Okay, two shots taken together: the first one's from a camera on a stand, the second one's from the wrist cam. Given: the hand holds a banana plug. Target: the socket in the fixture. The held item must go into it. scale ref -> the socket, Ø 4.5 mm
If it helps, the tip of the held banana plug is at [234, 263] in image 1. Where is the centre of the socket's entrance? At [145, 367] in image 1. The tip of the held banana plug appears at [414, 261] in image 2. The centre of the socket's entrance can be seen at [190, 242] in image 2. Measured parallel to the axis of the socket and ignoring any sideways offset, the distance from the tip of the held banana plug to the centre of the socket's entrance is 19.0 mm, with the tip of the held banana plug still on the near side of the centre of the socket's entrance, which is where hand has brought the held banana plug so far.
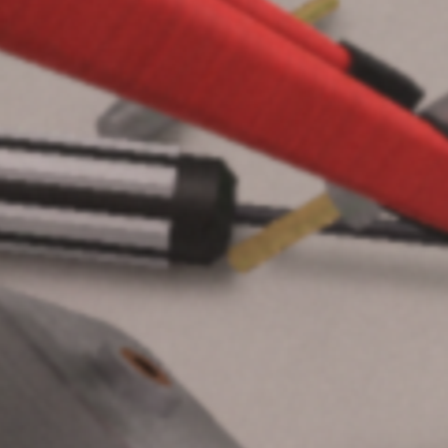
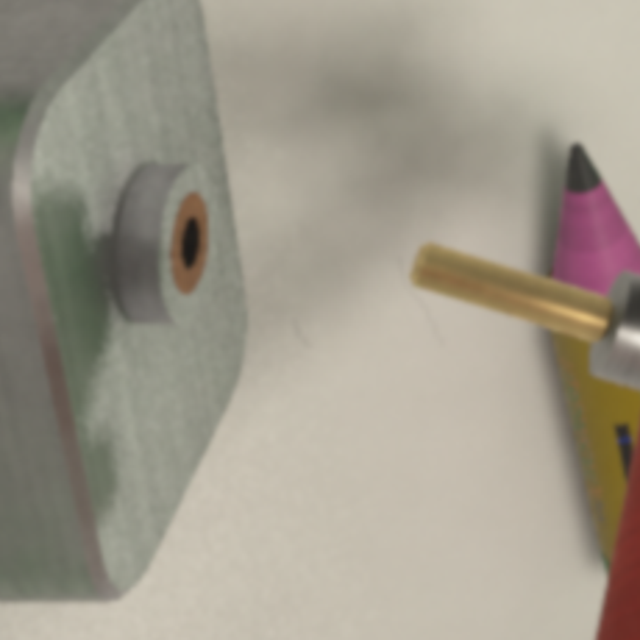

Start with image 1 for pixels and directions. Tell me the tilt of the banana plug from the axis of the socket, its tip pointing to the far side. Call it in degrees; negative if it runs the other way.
11
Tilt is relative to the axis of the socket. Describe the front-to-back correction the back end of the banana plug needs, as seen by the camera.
Leaning away from the camera
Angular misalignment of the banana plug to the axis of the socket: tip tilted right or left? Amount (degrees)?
Left, 22°
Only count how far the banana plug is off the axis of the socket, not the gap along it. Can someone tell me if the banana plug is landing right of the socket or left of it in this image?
It's landing right of it.
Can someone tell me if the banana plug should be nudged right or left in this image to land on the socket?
It should be nudged left.
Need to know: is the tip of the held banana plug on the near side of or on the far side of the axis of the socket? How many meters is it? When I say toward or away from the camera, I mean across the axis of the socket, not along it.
Near side, 0.0011 m
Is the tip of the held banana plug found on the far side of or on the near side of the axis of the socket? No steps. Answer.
Near side
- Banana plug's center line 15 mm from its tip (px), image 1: [324, 209]
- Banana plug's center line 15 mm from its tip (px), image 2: [577, 312]
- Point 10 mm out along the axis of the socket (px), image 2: [307, 242]
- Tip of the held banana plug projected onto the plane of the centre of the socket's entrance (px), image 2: [194, 261]
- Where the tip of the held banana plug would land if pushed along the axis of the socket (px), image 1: [154, 376]
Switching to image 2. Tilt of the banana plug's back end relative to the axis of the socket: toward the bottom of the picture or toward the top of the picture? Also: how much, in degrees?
Down, 17°
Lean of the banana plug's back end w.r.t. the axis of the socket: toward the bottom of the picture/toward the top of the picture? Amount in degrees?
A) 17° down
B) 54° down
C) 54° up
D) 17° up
A
